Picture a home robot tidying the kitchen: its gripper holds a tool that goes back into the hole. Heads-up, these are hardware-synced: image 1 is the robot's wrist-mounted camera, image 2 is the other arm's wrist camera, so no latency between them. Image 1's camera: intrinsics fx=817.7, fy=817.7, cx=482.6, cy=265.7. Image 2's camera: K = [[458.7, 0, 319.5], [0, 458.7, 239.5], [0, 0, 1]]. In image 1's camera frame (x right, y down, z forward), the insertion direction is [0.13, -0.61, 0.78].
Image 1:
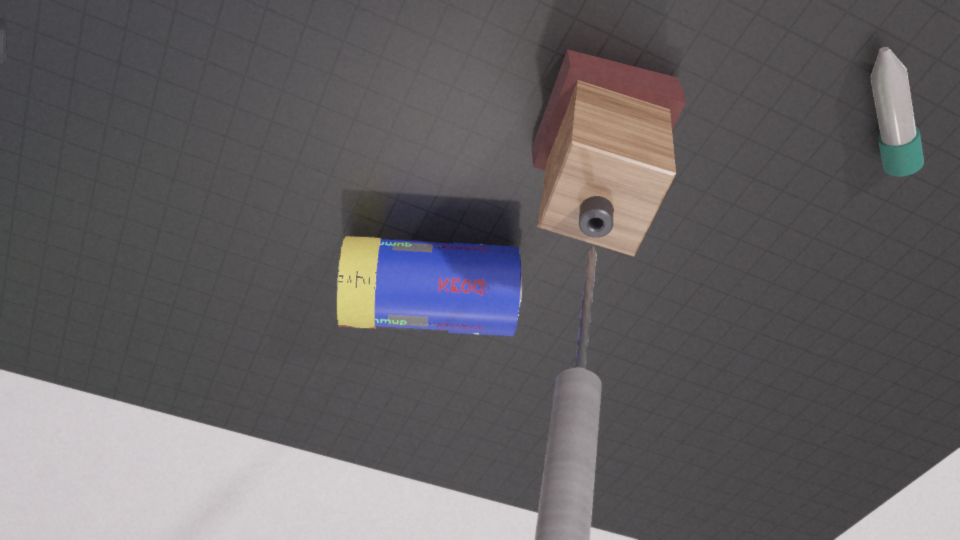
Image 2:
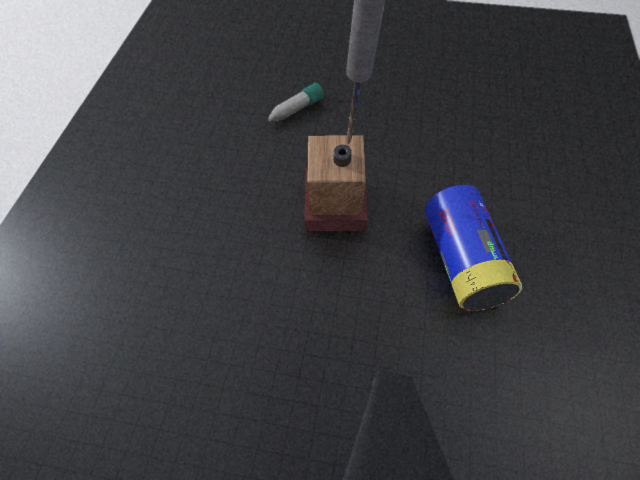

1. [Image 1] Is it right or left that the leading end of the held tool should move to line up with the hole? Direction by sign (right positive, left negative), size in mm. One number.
0

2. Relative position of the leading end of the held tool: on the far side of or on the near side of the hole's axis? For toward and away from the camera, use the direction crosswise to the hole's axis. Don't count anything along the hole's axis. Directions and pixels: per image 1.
far side

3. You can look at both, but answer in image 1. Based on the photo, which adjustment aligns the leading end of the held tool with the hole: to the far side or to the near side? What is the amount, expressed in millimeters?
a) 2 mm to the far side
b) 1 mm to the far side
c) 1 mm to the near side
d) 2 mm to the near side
d

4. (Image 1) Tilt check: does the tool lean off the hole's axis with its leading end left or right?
right

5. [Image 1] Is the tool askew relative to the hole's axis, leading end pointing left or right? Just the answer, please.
right

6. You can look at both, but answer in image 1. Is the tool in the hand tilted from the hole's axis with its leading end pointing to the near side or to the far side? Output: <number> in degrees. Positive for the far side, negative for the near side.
-2
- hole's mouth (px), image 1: (595, 224)
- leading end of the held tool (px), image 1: (593, 245)
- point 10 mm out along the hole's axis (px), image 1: (594, 251)
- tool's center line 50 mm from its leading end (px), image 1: (573, 428)
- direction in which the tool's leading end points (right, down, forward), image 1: [0.17, -0.64, 0.75]
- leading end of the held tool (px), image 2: (348, 143)
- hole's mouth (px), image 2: (342, 151)
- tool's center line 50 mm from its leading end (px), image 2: (362, 48)
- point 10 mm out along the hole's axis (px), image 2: (343, 136)
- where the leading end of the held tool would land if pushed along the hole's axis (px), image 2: (348, 150)
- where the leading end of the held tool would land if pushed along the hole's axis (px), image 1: (593, 233)

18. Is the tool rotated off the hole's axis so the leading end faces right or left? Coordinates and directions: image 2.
left

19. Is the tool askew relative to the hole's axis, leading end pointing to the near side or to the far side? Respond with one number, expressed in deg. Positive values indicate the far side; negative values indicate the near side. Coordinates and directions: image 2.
1
